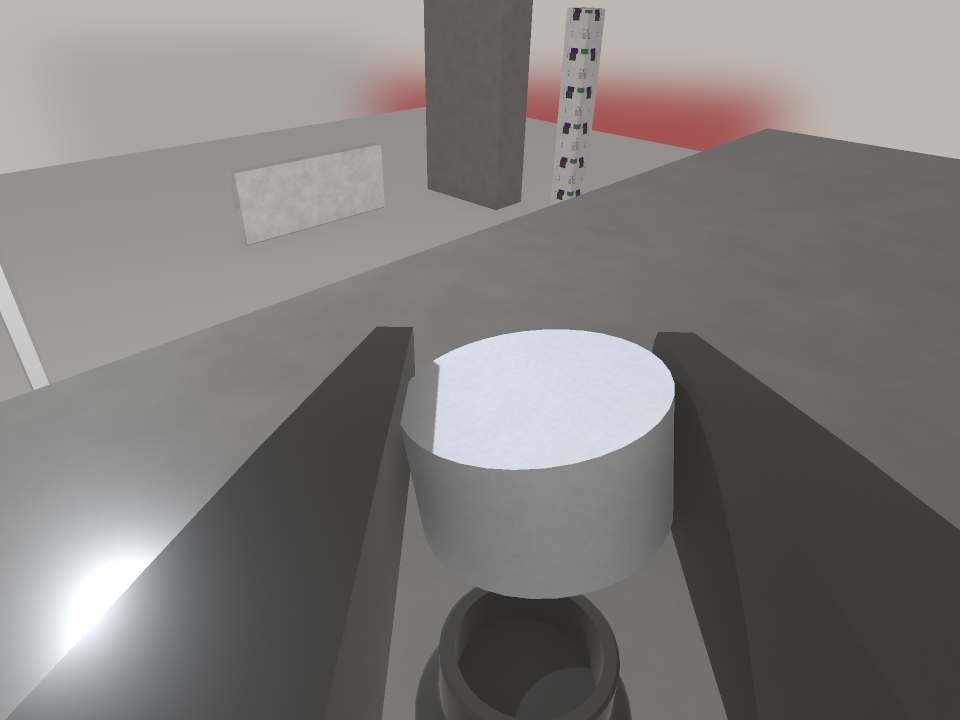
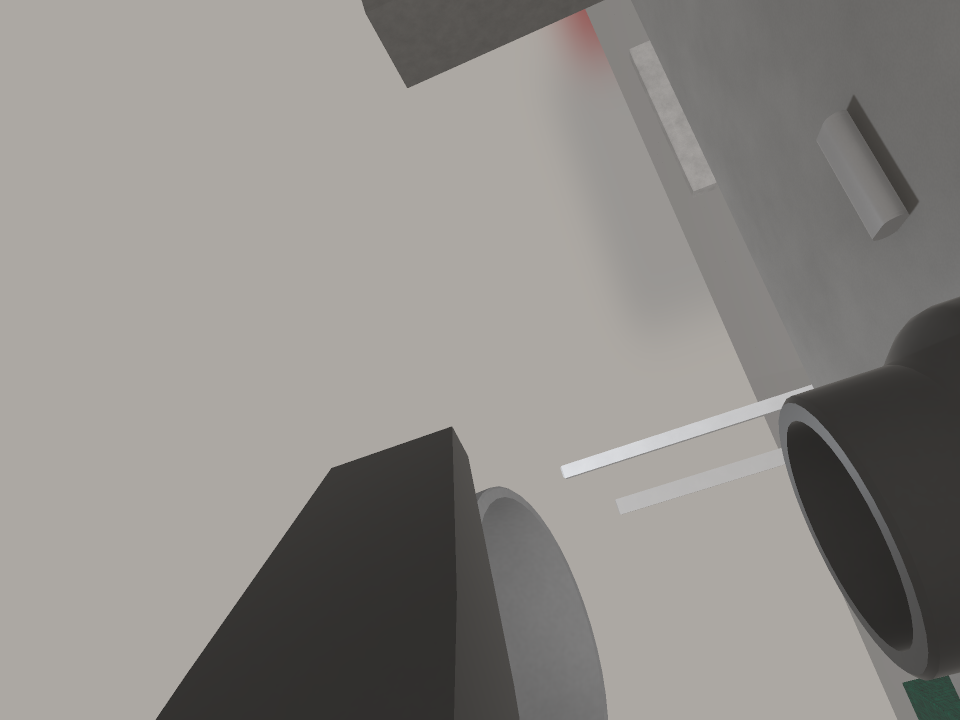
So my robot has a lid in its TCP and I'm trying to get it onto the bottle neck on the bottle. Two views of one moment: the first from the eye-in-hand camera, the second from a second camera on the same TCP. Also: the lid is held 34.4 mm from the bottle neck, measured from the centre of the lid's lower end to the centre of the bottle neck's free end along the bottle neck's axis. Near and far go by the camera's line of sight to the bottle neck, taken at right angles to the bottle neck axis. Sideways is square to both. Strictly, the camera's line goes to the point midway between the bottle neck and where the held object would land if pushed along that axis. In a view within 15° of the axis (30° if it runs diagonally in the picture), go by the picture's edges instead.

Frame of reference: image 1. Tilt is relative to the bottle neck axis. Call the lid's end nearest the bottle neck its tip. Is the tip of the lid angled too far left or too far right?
Too far right

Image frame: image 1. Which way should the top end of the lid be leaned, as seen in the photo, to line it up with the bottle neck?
Right

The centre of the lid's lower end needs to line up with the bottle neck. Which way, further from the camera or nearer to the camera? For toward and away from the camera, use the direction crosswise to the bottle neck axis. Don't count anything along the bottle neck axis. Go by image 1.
further

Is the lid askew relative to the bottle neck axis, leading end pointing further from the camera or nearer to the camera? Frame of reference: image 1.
nearer

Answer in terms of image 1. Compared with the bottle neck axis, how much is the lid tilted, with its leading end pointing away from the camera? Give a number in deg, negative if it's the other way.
-3.7
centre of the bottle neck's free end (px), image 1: [529, 645]
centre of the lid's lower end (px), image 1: [544, 502]
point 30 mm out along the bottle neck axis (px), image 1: [542, 518]
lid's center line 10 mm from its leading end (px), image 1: [538, 442]
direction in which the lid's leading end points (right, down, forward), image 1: [0.13, 0.89, 0.45]
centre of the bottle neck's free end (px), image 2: [841, 529]
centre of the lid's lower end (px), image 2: [546, 625]
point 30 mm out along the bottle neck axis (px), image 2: [579, 604]
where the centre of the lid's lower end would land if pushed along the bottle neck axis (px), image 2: [847, 540]
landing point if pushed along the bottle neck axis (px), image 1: [528, 652]
